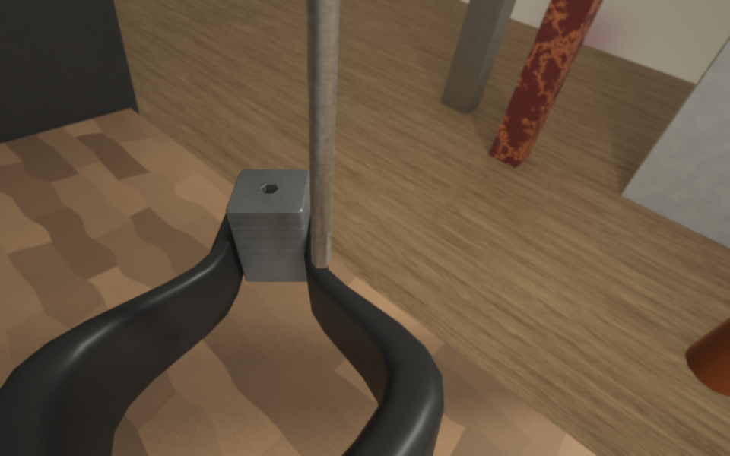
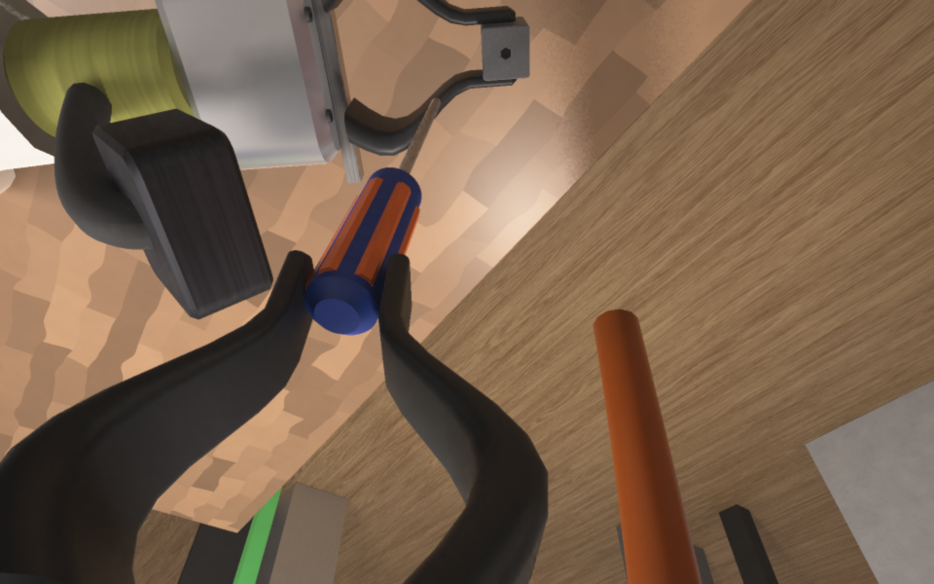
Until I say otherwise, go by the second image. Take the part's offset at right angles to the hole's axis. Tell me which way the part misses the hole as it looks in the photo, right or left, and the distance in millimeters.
Left, 24.9 millimeters
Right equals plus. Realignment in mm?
24.9 mm
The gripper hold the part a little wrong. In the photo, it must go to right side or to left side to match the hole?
Right side
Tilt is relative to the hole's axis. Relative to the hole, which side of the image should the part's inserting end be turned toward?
Left
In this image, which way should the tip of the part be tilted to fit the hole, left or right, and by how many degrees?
Left, 5.8 degrees
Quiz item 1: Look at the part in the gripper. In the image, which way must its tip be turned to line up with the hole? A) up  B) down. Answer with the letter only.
B
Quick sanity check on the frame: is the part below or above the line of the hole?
Below
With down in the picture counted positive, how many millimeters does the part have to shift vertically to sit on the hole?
-16.1 mm
